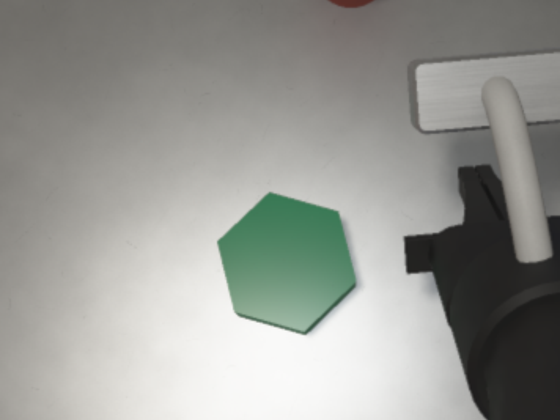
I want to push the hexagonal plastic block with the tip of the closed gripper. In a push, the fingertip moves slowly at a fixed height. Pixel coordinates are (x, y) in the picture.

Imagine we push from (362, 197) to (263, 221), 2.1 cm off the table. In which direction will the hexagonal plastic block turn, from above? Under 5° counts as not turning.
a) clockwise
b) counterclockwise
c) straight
b

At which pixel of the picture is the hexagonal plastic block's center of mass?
(287, 264)

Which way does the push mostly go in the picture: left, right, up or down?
left
